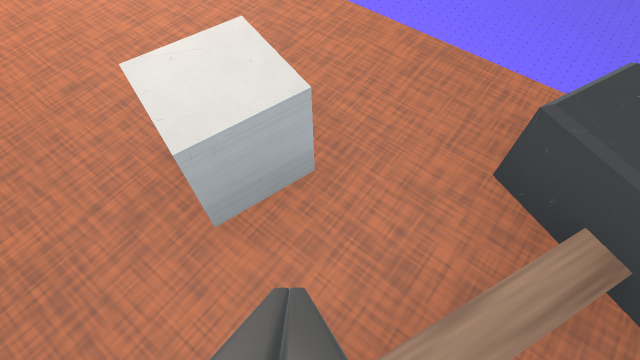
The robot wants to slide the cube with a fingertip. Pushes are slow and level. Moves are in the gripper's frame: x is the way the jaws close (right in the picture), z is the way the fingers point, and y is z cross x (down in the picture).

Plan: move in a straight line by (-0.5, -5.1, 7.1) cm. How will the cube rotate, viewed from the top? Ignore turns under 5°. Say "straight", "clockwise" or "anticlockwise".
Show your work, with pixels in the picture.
The push goes from (289, 295) to (286, 85).
In the picture, it goes mostly up.
The center of mass is at (228, 123). Projected to the push's height, it's at (215, 86).
The push's line passes right of the center of mass.
Pushing up, right of the center of mass, turns it counterclockwise.
Answer: anticlockwise

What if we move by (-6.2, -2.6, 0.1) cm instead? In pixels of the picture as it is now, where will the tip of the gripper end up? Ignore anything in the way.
(55, 215)

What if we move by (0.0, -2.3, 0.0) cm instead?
(286, 226)

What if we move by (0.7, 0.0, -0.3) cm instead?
(312, 301)

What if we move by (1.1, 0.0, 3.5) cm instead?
(326, 234)
